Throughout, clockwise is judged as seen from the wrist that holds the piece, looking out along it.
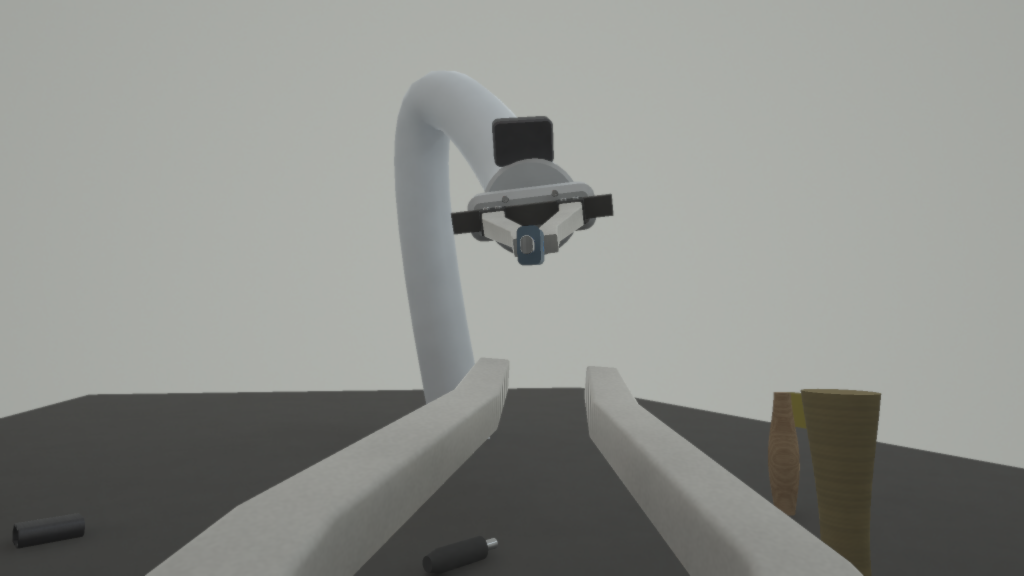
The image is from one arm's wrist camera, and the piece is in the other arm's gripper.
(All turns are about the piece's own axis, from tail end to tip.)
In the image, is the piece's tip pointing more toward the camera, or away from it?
Toward
